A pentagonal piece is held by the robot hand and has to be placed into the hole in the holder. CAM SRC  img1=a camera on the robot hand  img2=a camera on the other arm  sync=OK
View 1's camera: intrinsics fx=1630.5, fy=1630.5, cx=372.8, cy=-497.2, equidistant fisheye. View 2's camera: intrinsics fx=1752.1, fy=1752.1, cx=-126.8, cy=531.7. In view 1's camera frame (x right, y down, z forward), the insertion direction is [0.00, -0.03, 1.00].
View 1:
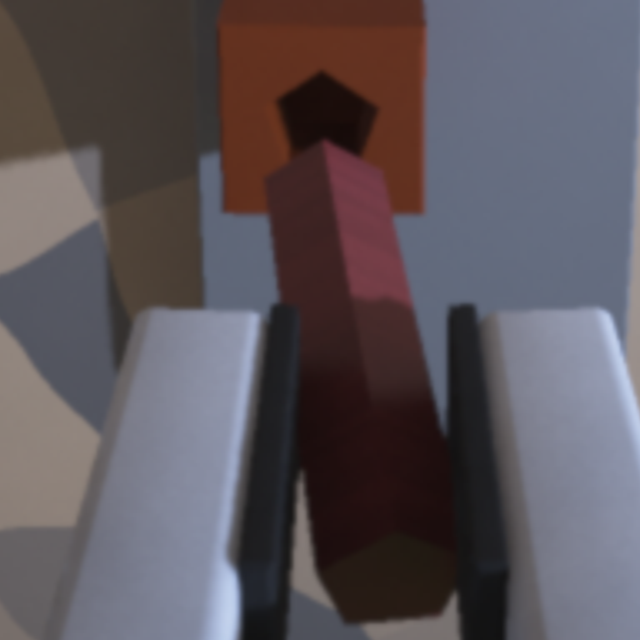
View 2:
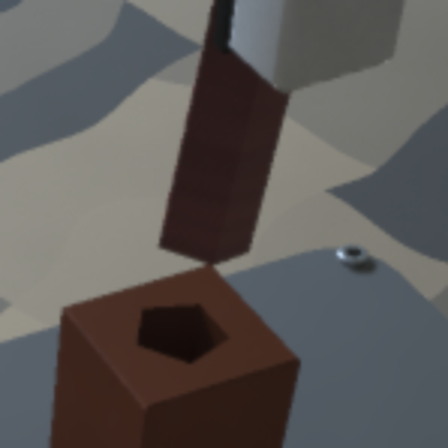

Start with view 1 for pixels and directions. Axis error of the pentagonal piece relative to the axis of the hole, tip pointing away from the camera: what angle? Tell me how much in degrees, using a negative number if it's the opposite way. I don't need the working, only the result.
-10

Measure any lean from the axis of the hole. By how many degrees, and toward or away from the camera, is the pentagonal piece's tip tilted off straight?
10 degrees, toward the camera.

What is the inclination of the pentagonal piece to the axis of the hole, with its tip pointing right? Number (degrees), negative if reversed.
-8

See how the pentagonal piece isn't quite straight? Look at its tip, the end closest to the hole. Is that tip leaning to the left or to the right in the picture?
Left

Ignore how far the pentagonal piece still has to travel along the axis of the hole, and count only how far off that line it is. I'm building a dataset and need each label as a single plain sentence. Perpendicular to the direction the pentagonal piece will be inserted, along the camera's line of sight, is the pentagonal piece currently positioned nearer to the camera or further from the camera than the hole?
It is positioned further from the camera.
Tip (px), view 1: [323, 189]
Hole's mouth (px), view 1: [322, 124]
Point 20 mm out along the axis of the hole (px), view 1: [315, 205]
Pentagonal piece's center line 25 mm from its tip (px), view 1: [351, 352]
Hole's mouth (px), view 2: [179, 331]
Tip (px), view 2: [199, 243]
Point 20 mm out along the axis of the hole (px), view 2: [198, 205]
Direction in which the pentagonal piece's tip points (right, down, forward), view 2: [-0.11, 0.81, 0.57]
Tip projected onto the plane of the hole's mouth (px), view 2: [187, 326]
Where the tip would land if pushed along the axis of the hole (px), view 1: [326, 136]

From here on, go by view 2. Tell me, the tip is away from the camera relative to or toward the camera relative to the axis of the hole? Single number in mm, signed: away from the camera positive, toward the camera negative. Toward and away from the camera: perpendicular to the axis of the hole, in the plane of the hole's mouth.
1

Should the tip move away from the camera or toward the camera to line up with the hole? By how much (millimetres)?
1 mm toward

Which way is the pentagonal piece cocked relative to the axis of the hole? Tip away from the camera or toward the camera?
Toward

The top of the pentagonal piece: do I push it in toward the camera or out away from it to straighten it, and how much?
In toward the camera, 12 degrees
